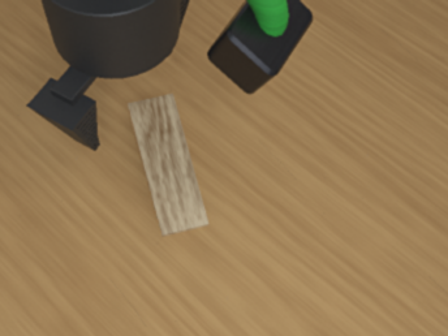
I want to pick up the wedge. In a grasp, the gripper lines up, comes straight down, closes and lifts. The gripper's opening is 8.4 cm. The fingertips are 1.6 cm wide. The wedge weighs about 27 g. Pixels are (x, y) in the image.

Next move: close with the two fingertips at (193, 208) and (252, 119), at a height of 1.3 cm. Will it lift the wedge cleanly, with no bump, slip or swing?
No
